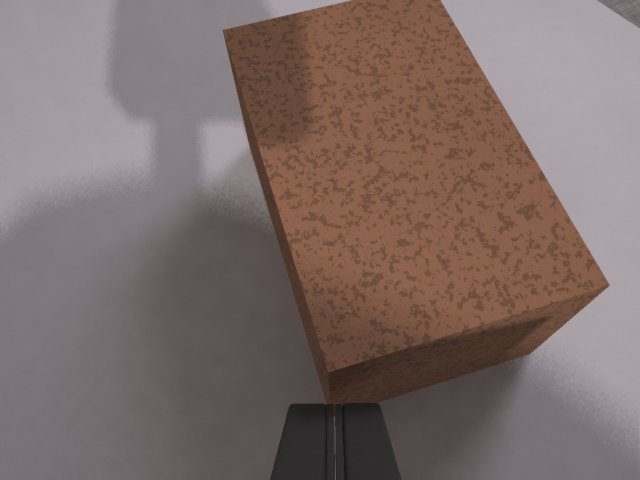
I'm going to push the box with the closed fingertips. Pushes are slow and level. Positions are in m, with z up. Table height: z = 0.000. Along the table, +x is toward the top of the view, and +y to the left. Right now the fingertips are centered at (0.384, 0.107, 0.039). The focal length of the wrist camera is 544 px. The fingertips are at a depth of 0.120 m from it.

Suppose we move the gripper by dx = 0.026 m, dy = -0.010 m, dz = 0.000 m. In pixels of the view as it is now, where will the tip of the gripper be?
(376, 310)

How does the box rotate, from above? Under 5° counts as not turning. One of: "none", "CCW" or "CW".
none

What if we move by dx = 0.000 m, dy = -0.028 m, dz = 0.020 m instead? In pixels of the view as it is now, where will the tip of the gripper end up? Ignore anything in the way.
(483, 405)

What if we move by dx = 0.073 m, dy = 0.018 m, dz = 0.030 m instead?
(254, 75)

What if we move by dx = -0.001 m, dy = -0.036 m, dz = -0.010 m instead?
(489, 433)

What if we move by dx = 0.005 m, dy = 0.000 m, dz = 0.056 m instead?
(333, 313)

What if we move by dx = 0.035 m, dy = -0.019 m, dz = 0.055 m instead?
(449, 136)

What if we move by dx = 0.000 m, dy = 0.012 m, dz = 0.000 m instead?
(282, 422)
